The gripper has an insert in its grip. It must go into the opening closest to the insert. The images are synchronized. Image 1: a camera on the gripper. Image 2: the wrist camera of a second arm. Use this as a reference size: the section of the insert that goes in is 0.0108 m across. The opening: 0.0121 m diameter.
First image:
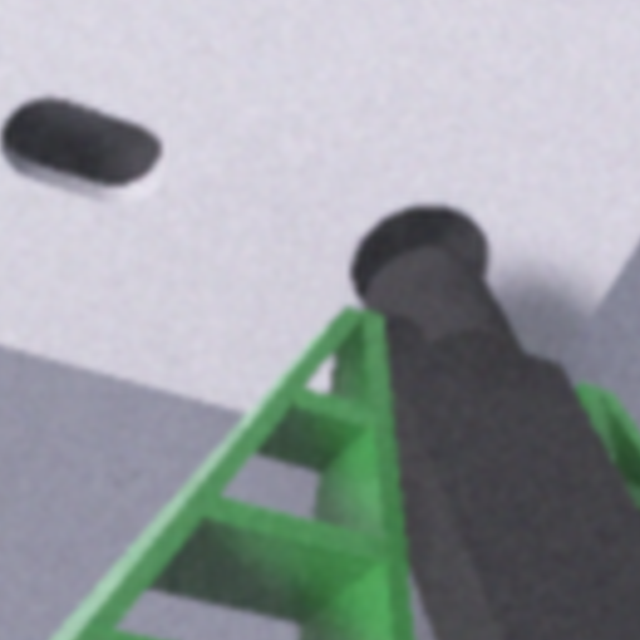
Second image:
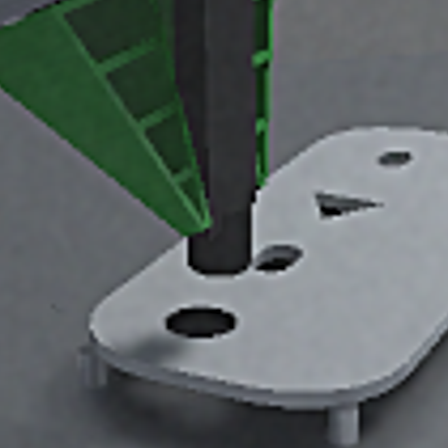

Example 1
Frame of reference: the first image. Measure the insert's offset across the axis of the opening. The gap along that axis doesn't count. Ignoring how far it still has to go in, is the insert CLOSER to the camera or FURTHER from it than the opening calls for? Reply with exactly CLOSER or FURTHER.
CLOSER

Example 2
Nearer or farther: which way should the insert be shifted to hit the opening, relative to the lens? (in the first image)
Farther
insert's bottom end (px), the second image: [219, 264]
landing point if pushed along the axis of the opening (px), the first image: [399, 235]
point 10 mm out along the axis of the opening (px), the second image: [200, 269]
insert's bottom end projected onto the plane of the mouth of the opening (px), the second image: [219, 317]
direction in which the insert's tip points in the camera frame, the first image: [-0.29, -0.50, 0.82]
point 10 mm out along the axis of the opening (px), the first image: [446, 329]

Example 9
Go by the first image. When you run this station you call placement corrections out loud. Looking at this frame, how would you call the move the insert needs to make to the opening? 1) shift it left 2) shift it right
2

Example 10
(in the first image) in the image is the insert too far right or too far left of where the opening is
too far left
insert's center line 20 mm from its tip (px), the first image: [492, 454]

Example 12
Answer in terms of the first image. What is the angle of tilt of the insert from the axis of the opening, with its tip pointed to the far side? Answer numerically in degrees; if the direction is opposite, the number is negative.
-2

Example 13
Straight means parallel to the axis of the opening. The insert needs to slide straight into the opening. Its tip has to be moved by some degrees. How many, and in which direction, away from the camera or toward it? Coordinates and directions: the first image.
2 degrees, away from the camera.
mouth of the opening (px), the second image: [200, 322]
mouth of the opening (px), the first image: [420, 265]
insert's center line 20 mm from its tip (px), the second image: [217, 157]

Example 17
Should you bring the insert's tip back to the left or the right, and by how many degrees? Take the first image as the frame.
The right, 2°

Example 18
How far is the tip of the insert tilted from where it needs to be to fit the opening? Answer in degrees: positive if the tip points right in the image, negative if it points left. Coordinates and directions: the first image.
-2°
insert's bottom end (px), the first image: [423, 298]

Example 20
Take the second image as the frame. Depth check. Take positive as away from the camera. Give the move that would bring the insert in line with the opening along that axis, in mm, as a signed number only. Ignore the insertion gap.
-2.1
